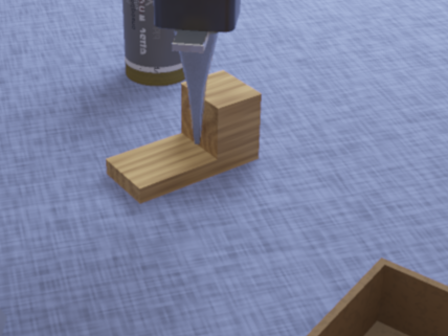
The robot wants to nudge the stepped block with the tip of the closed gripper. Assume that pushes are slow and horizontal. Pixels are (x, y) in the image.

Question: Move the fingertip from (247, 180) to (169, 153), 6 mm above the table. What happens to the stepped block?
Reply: It slides, and turns clockwise by about 50° (seen from above).
